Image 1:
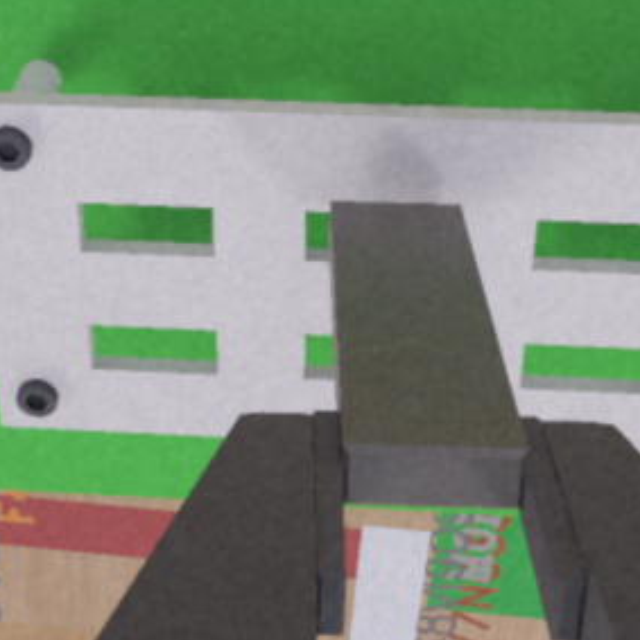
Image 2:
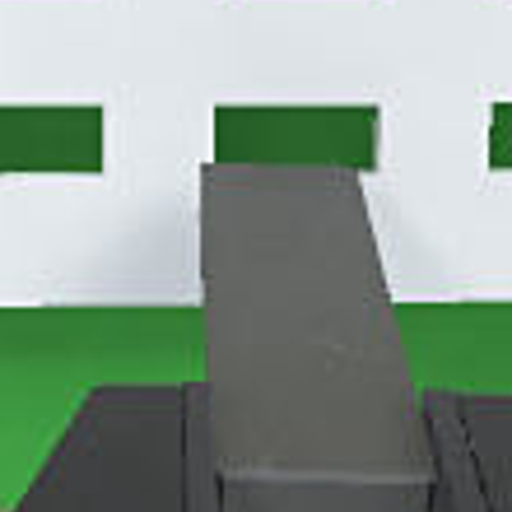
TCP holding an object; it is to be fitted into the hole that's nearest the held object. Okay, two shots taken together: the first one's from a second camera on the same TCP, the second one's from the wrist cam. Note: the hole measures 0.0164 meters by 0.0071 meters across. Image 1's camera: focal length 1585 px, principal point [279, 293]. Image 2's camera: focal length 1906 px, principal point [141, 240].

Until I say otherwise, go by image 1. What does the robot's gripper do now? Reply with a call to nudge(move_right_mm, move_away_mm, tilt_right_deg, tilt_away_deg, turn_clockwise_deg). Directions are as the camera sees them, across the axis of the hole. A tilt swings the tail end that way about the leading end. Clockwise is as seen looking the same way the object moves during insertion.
nudge(-2.4, 4.4, -4, 12, -1)
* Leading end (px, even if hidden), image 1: [393, 223]
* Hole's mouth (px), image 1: [372, 238]
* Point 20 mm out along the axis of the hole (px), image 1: [367, 336]
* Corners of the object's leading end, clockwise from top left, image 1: [335, 203], [454, 206], [452, 243], [333, 239]
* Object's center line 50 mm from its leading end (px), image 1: [425, 422]
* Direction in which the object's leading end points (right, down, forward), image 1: [0.01, -0.39, 0.92]
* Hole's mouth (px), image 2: [297, 140]
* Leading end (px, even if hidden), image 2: [276, 189]
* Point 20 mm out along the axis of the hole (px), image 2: [328, 172]
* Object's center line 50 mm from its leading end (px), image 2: [313, 438]
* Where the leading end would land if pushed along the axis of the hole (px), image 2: [272, 184]
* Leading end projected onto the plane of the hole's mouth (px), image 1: [394, 208]
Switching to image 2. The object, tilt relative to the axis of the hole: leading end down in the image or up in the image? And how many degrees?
Up, 11°
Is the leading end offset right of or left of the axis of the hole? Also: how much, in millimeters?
Left, 2.4 mm
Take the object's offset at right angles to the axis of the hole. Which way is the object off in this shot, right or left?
It's off to the left.
